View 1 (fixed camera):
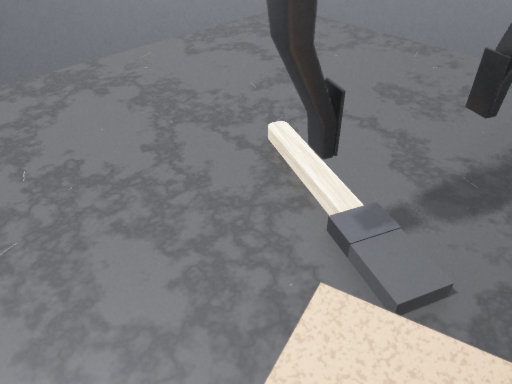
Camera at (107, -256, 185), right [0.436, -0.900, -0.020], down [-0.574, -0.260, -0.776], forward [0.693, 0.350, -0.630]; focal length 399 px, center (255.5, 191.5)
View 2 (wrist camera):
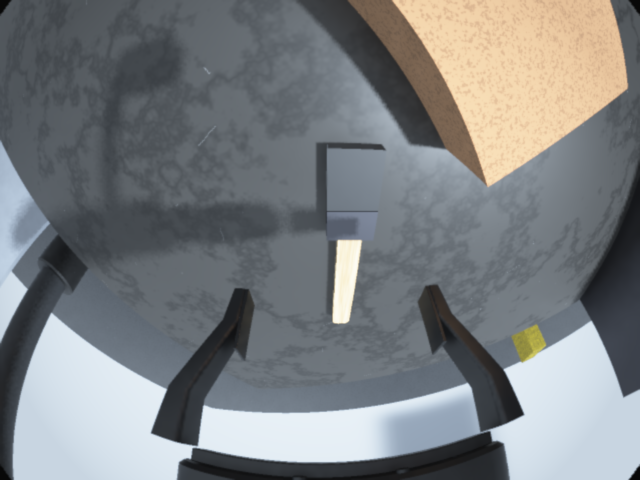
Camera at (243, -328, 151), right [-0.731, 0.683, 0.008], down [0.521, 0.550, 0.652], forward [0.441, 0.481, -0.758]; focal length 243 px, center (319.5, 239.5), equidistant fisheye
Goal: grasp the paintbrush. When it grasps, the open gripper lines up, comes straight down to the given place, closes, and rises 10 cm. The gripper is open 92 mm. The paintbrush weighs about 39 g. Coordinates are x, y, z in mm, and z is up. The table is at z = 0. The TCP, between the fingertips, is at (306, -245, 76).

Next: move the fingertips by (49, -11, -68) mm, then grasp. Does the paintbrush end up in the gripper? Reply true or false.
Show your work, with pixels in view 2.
Open fingertips: (224, 246) and (335, 245)
Their height above the table: 8 mm
Way in: a finger hits the paintbrush at (337, 255).
Answer: false

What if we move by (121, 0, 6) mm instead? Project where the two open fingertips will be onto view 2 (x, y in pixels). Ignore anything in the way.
(178, 350) and (278, 362)

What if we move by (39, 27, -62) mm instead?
(265, 269) and (373, 269)

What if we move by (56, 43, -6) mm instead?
(258, 342) and (377, 341)

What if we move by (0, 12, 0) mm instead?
(269, 306) and (428, 301)
